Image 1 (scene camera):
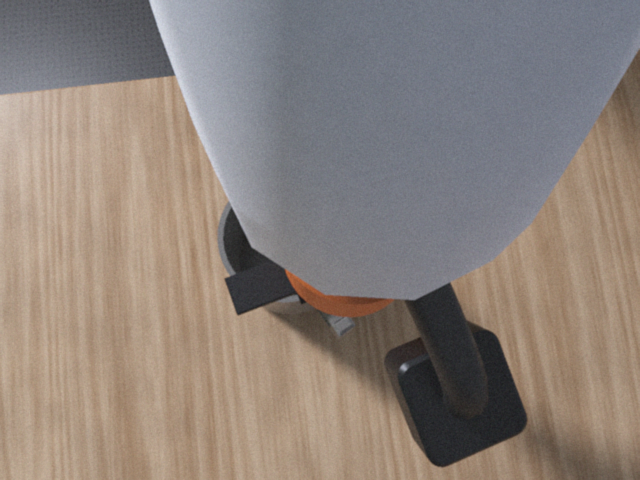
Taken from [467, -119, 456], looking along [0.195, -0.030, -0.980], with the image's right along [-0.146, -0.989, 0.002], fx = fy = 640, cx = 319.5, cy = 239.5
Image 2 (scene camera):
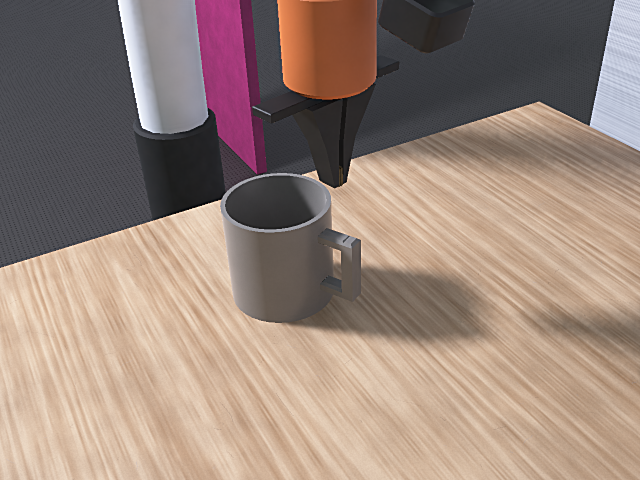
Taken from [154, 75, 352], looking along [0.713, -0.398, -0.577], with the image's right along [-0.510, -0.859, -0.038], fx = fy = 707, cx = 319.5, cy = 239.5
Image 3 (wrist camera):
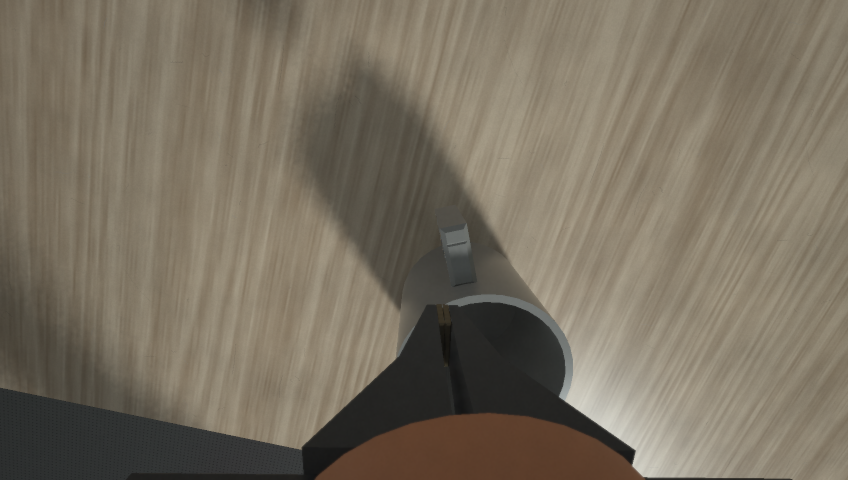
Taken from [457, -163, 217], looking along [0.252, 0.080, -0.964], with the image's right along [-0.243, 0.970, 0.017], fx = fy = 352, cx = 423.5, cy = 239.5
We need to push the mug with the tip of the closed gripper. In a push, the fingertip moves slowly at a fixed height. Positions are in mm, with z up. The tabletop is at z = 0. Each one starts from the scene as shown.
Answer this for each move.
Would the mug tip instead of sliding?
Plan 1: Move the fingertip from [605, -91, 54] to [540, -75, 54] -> No
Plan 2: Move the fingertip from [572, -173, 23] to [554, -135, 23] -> No
